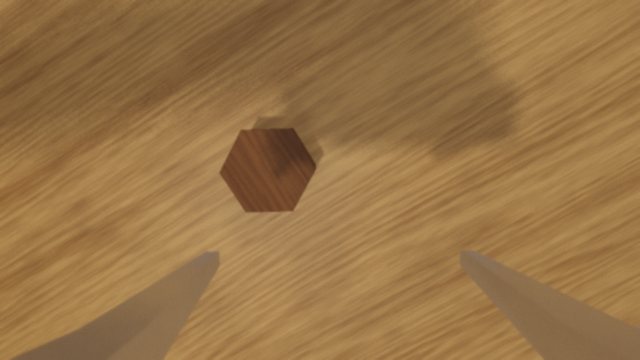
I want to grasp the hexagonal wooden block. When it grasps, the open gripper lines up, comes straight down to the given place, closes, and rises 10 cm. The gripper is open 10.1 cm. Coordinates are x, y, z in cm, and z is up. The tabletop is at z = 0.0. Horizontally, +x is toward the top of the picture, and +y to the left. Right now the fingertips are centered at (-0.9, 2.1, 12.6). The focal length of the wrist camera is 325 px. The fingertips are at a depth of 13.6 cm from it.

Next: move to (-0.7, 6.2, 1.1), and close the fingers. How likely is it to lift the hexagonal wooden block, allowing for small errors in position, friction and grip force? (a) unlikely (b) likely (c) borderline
c

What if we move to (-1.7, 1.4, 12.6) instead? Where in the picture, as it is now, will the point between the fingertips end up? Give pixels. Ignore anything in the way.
(356, 275)

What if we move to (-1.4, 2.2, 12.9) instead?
(338, 273)

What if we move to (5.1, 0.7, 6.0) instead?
(355, 117)

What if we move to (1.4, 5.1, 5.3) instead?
(283, 177)

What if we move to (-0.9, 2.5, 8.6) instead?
(327, 227)

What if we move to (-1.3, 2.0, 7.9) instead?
(334, 231)

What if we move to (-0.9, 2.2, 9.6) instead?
(333, 234)

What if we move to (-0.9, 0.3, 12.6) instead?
(383, 257)
